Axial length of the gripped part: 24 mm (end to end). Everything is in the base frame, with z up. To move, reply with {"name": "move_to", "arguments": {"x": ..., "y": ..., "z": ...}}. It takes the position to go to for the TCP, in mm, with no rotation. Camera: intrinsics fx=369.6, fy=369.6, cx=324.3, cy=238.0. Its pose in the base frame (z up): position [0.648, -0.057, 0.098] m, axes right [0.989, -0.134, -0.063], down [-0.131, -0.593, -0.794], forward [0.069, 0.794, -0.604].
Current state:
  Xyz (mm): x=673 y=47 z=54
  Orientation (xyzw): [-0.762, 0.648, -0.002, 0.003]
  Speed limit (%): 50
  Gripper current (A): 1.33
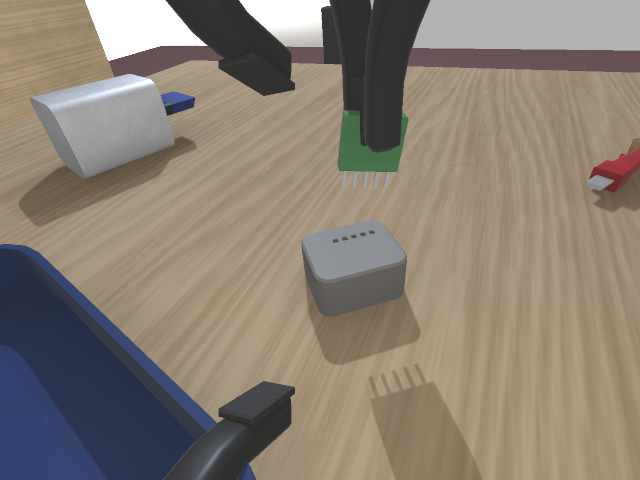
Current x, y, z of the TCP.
x=673 y=47 z=54
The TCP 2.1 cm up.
{"name": "move_to", "arguments": {"x": 673, "y": 47, "z": 75}}
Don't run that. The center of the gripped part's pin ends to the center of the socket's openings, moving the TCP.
{"name": "move_to", "arguments": {"x": 669, "y": 48, "z": 33}}
